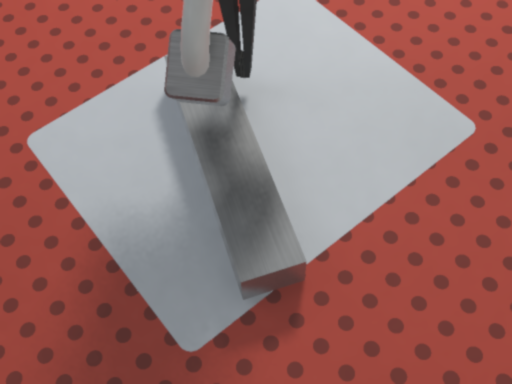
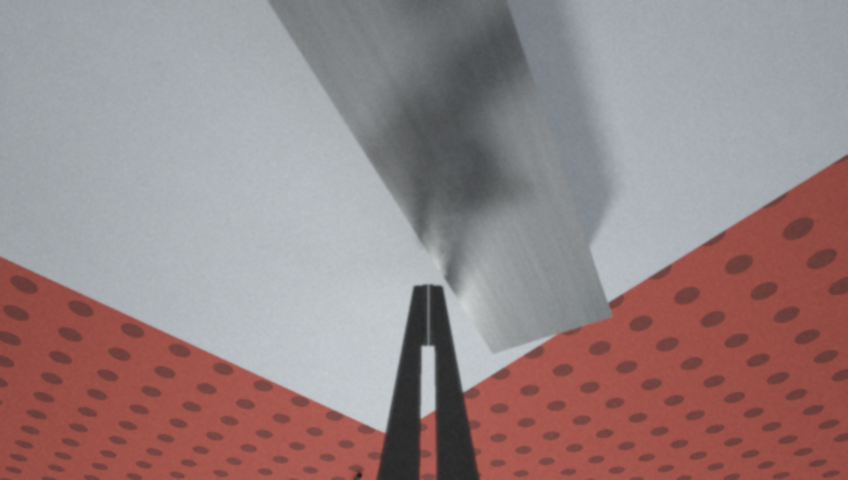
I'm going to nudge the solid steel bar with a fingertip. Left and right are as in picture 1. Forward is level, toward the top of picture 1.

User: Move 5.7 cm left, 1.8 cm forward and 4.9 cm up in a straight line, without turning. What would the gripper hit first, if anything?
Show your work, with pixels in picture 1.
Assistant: Path of the gripper's tip: (243, 74) to (161, 9)
Height above the table: 1.4 cm to 6.4 cm
After 1.0 cm, a finger hits the solid steel bar at (224, 62).
Answer: The solid steel bar
